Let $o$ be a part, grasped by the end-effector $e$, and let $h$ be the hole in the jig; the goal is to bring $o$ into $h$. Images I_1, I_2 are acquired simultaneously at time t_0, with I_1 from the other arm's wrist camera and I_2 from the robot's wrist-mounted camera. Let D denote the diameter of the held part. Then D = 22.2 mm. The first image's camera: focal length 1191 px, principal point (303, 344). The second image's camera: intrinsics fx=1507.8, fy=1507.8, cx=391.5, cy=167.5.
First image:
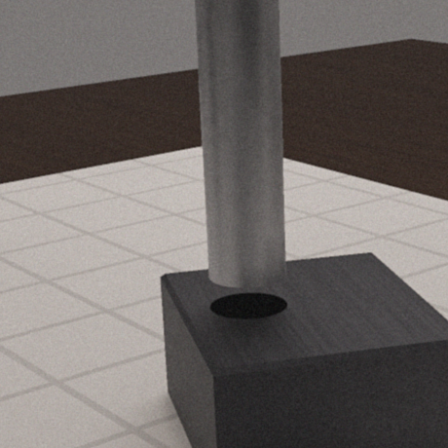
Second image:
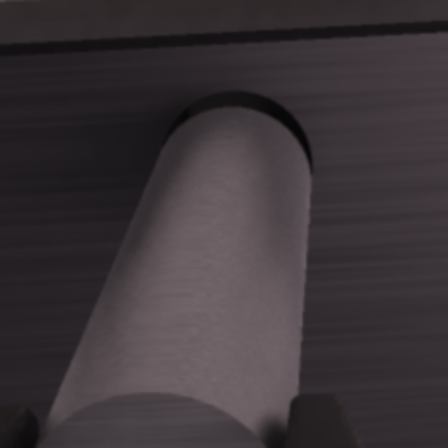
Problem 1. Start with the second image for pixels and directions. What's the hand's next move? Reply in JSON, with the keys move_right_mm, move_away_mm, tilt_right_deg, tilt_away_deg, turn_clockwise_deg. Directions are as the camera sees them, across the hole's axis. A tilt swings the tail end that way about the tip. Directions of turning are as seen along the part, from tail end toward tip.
{"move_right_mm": -0.1, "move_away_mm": 0.0, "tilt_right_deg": 0, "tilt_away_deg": 0, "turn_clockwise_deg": 0}
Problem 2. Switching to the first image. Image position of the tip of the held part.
(247, 275)
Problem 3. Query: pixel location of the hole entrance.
(248, 305)
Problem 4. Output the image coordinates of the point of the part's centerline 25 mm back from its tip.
(244, 190)
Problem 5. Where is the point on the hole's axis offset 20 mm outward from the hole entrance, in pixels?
(246, 239)
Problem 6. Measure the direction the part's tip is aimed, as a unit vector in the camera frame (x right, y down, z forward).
[0.02, 0.93, 0.37]
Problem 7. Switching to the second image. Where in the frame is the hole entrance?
(236, 164)
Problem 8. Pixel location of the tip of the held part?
(233, 182)
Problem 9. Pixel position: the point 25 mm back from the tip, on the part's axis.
(220, 238)
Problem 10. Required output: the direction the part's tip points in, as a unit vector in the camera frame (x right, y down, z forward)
[-0.03, -0.28, 0.96]
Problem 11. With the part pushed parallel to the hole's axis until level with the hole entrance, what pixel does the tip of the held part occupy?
(237, 164)
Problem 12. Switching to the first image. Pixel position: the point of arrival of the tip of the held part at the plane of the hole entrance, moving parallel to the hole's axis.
(248, 305)
